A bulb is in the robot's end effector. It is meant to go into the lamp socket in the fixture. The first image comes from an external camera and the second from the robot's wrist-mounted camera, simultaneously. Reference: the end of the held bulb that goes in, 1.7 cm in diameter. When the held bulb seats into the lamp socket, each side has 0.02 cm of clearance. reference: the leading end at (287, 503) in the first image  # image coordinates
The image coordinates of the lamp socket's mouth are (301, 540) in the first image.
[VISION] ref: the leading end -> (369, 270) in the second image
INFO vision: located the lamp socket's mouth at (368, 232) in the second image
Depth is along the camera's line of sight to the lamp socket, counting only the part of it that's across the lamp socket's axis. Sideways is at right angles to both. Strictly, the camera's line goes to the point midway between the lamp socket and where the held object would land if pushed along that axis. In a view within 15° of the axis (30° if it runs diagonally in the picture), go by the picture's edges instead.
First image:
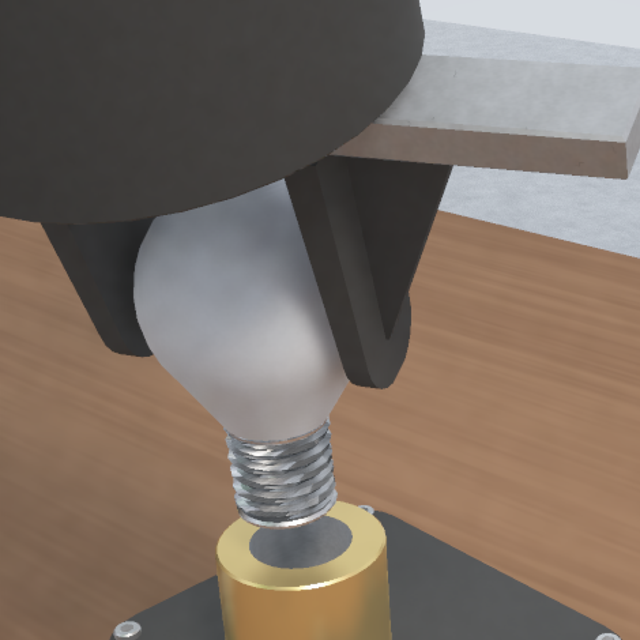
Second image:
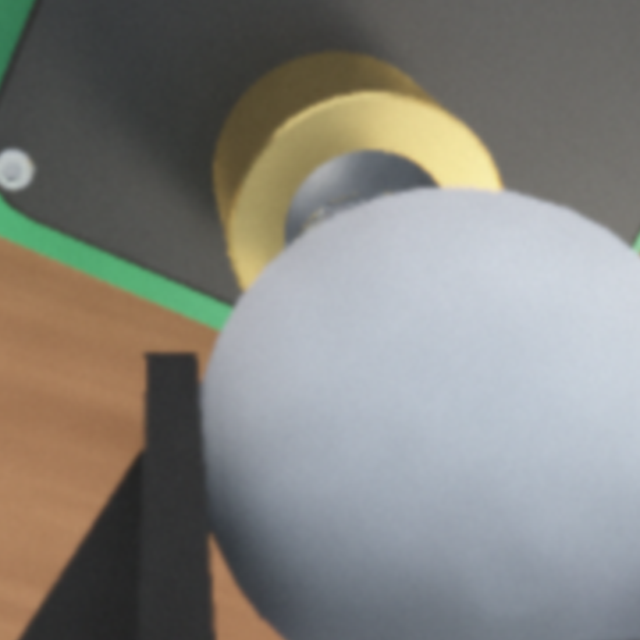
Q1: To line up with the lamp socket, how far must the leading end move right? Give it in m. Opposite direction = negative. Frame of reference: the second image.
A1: 0.0018
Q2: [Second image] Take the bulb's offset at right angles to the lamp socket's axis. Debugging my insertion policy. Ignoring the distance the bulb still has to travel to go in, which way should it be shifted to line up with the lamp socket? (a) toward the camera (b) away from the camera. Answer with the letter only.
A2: a
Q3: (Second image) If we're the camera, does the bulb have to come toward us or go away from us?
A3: toward us
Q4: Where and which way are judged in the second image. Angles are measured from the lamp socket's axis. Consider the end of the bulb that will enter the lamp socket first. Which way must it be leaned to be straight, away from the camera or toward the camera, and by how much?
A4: Away from the camera, 2°
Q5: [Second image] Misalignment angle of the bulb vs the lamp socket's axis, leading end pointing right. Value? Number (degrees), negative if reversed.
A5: 1
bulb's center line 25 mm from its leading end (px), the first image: (270, 370)
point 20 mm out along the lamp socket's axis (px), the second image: (403, 292)
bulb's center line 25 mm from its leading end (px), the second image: (416, 370)
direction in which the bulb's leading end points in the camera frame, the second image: [0.00, -0.38, 0.92]
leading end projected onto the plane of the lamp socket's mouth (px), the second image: (357, 248)
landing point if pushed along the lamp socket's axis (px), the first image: (290, 544)
